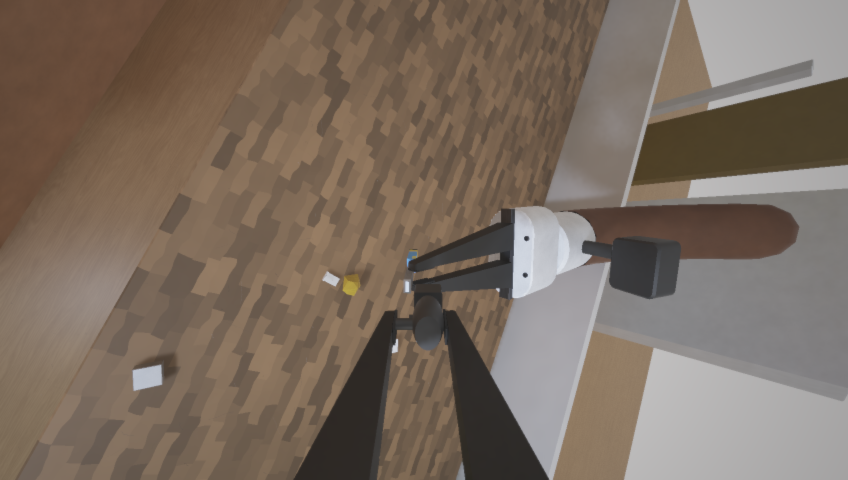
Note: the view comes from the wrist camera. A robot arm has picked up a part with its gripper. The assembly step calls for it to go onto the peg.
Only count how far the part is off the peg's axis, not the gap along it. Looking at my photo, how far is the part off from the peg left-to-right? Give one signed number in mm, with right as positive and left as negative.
+14 mm
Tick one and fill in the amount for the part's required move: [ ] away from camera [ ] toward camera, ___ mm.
Toward camera, 7 mm
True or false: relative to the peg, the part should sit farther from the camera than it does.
False
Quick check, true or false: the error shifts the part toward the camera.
False
